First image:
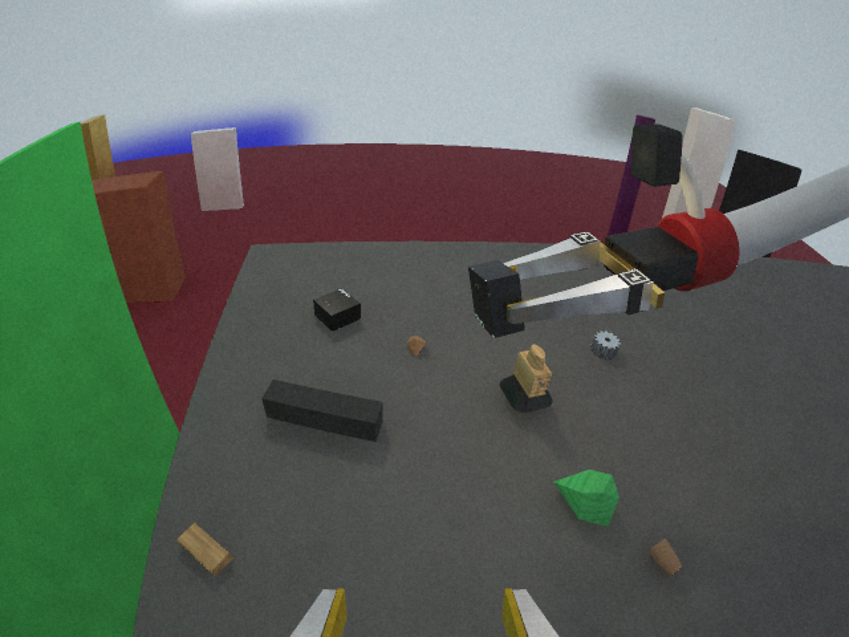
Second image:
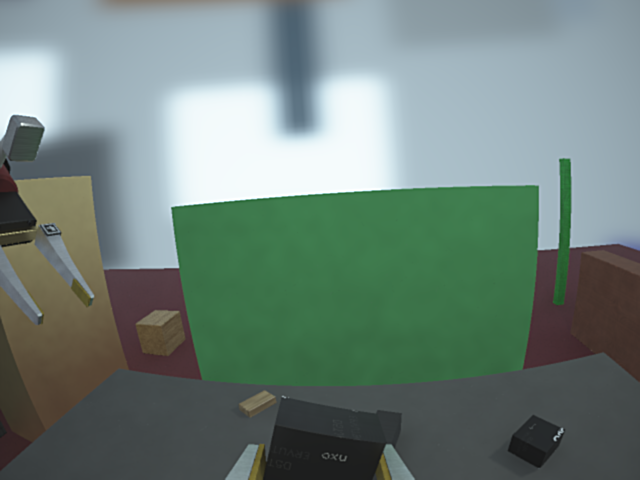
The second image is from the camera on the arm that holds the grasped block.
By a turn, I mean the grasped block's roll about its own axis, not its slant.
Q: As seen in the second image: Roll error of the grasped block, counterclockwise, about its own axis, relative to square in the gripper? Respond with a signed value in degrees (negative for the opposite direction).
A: -13
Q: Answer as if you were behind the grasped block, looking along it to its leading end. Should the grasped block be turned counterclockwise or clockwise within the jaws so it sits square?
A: counterclockwise
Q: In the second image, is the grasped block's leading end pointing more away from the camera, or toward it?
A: away
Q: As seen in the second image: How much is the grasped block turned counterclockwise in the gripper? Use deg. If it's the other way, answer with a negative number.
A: -13
